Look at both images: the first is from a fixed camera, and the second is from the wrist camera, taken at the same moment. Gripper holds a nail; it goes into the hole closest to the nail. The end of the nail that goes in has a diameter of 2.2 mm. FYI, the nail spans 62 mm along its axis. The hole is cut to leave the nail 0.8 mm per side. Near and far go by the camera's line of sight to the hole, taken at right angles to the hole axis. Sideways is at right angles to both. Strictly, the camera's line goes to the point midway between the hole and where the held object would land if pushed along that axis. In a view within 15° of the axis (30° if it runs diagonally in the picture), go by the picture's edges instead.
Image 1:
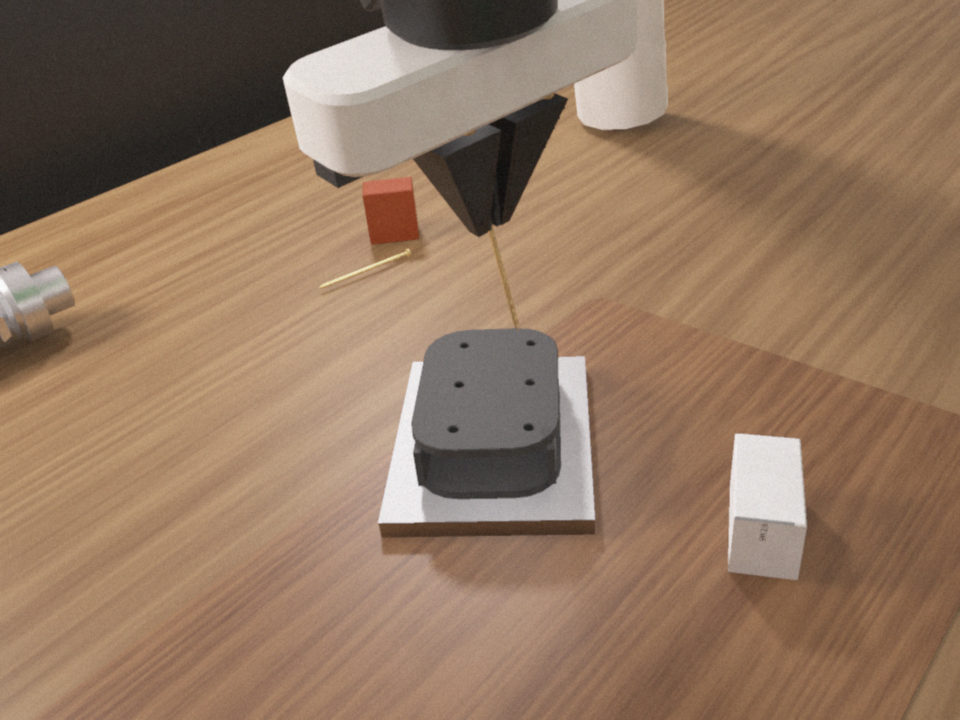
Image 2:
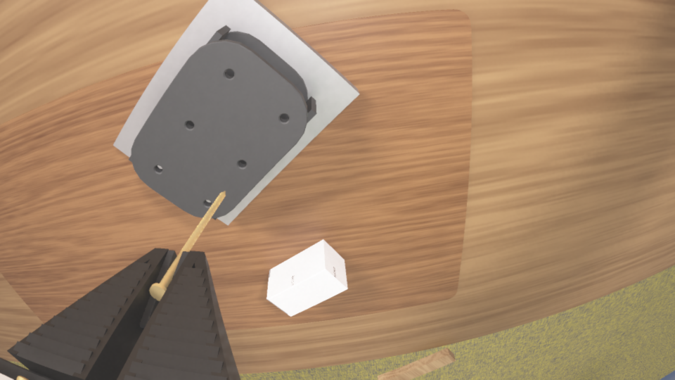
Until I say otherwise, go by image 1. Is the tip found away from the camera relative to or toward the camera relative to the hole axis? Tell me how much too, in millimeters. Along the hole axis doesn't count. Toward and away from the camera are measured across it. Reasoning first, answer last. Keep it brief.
Image 1: tip at (518, 330), hole at (530, 382)
Image 2: tip at (225, 191), hole at (242, 164)
Let g be the gap along the axis, d the offset away from image 1's camera, and s the offset to the right in image 1
s ≈ -3.5 mm
In image 1 it looks 20.5 mm out along the axis: 0.81 g + 0.59 d = 20.5
In image 2 it looks 11.8 mm out along the axis: 0.52 g - 0.81 d + 0.27 s = 11.8
Solving: g = 25.1 mm, d = 0.3 mm
=> away, 0.3 mm
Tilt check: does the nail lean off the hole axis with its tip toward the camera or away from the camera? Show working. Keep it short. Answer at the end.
If it were straight, the nail would be seen about 57° from end-on
It's seen about 63° from end-on
Its back end leans 63 - 57 = 6° away from the camera, so its tip points toward the camera
=> toward
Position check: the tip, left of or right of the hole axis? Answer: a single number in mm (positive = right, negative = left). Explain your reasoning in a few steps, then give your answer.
Tip at (518, 330), hole at (530, 382)
Gap along the axis ≈ 25.1 mm
Pushed straight in, it lands at (521, 382)
Its miss has a component of 8.7 px left
Scale that way ≈ 2.44 px/mm
Offset = 8.7 / 2.44 = 3.6 mm
=> -3.6
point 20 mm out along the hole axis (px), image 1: (527, 341)
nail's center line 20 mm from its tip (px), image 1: (505, 286)
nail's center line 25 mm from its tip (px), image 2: (203, 222)
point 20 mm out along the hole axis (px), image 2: (234, 189)
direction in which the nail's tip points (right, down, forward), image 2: [0.00, -0.40, 0.92]
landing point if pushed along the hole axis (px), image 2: (235, 159)
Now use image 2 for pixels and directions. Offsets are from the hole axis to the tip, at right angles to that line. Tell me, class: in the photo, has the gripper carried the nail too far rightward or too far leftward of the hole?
It has carried it too far leftward.
